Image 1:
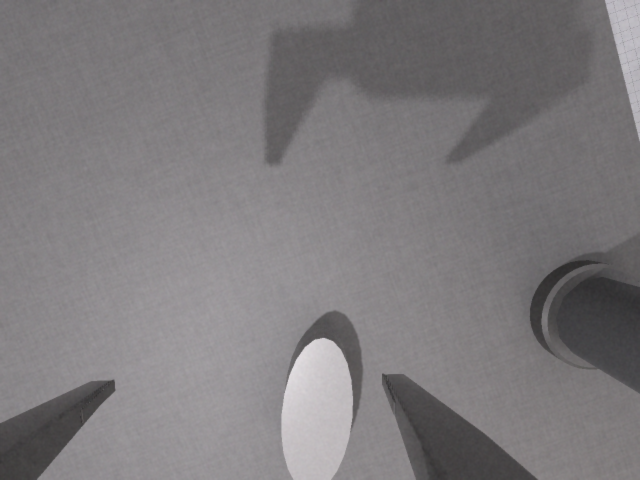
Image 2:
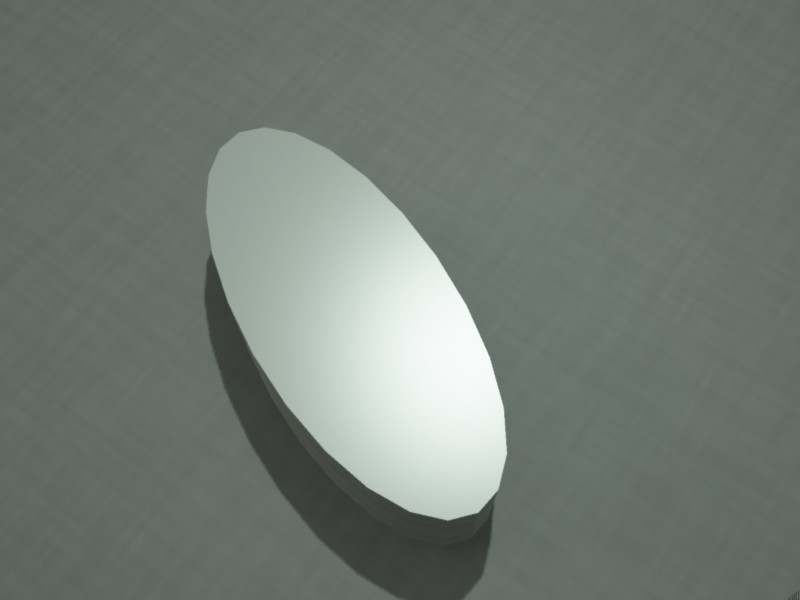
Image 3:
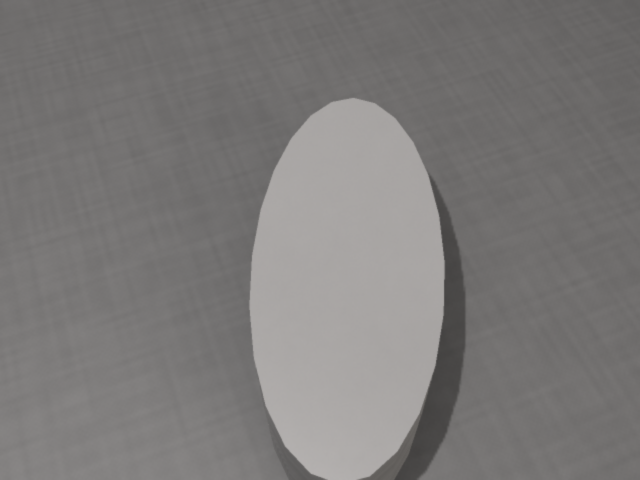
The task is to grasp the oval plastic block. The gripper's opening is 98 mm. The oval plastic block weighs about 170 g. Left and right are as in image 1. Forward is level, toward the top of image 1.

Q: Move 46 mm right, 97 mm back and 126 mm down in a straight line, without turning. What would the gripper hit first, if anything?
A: Nothing
